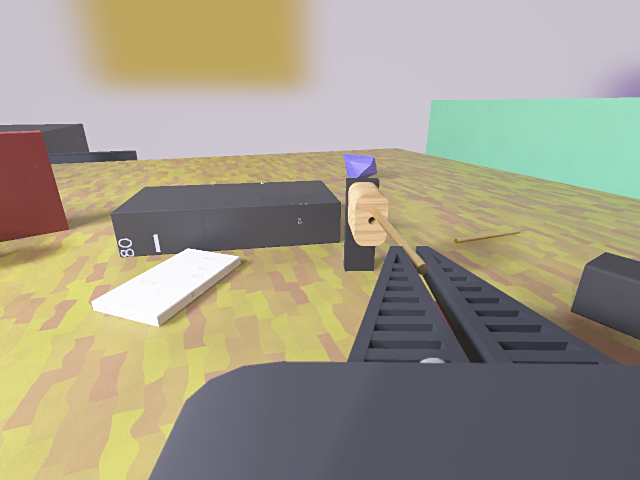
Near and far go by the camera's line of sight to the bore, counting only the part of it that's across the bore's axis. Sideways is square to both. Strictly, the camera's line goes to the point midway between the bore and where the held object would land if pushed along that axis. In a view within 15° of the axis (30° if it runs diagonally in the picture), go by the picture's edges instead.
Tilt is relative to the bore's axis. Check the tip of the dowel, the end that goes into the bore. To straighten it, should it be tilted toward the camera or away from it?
Away from it
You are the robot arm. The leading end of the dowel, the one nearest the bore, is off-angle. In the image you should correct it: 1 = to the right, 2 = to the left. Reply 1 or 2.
1
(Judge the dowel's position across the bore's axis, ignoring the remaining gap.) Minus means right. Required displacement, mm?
3.5 mm
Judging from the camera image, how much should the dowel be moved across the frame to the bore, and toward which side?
3.5 mm toward the left
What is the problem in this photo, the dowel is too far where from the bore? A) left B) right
B
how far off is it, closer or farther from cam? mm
closer, 6.4 mm
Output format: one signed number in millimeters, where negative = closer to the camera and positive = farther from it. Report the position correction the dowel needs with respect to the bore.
6.4
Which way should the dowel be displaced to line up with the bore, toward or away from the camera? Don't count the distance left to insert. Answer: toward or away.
away
